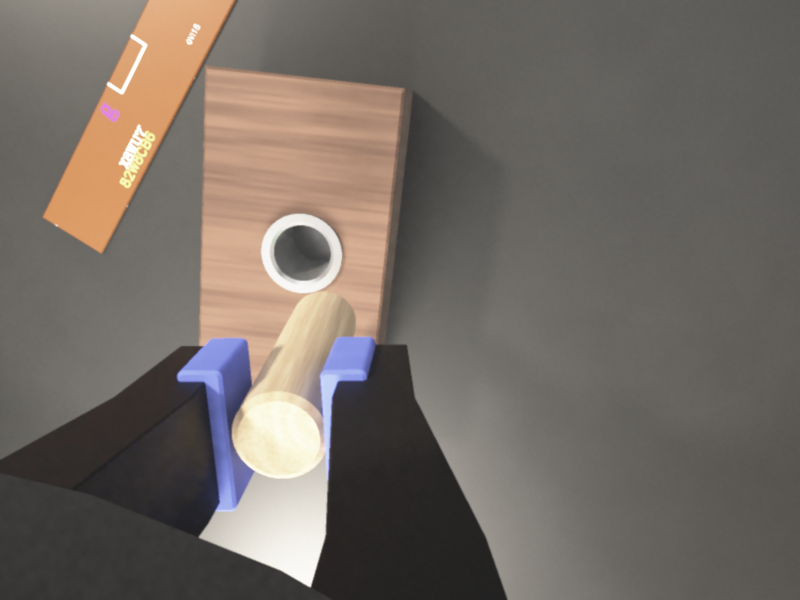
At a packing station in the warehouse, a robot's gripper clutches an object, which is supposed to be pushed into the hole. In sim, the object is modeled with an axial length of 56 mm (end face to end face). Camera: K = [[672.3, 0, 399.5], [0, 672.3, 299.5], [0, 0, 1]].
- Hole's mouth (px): (301, 254)
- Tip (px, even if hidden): (324, 320)
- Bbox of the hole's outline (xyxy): [273, 225, 330, 282]
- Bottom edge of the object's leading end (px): (325, 345)
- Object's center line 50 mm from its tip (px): (285, 420)
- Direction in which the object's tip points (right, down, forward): [0.02, -0.29, 0.96]
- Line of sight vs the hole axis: 17.4 degrees
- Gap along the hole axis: 21 mm
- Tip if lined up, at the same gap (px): (283, 275)
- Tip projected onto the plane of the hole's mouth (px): (338, 294)
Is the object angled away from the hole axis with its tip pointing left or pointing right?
Left
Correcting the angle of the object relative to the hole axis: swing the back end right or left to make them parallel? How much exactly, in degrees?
Left, 2.3 degrees
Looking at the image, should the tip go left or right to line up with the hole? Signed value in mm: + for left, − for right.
9
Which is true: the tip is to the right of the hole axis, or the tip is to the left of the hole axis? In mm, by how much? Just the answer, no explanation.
Right, 9 mm
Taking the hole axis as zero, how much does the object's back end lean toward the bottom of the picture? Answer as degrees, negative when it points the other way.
-0.1
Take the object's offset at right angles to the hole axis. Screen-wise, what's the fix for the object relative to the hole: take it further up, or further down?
Take it further up on the screen.
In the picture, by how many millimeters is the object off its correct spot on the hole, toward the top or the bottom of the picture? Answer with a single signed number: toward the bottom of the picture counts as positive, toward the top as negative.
+11 mm
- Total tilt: 2.3 degrees
